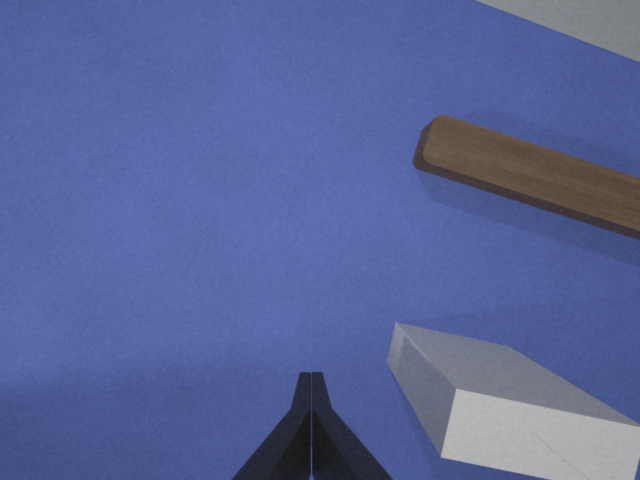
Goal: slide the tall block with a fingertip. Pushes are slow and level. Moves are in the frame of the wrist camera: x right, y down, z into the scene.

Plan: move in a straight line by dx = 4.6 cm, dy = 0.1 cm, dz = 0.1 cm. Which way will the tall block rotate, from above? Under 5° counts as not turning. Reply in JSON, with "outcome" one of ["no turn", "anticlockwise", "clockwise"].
{"outcome": "no turn"}
